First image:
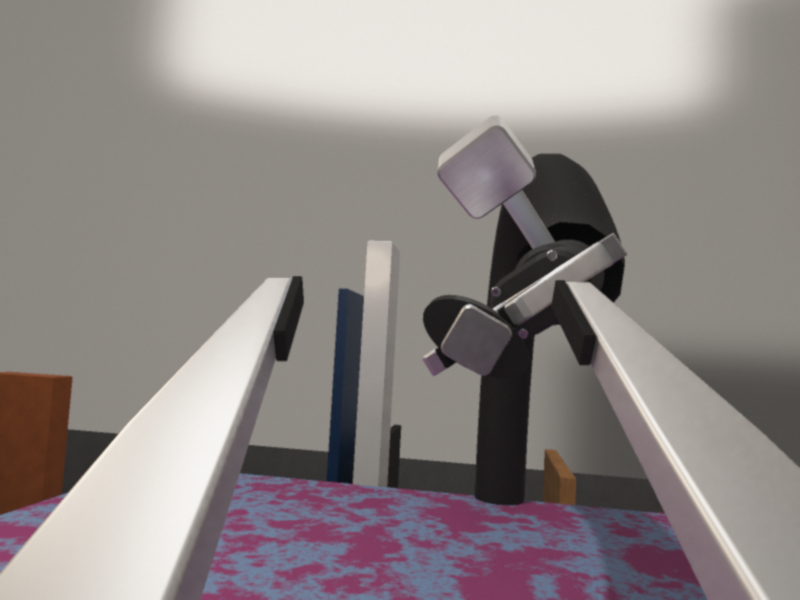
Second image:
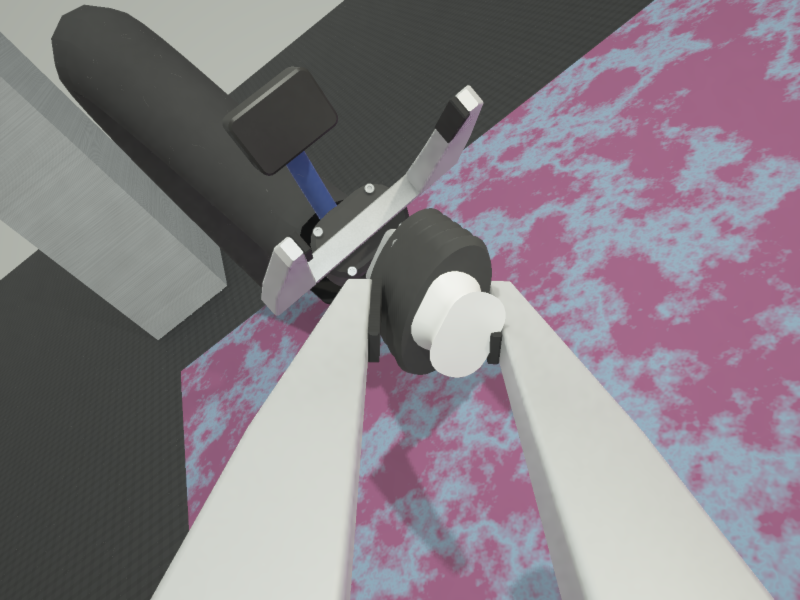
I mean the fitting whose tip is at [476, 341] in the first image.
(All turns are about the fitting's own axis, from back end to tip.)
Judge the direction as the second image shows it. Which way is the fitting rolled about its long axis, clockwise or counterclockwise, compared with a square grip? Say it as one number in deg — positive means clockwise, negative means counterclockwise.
25

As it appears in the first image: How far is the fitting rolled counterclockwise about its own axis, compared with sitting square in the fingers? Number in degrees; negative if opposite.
25

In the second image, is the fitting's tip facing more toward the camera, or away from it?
Away
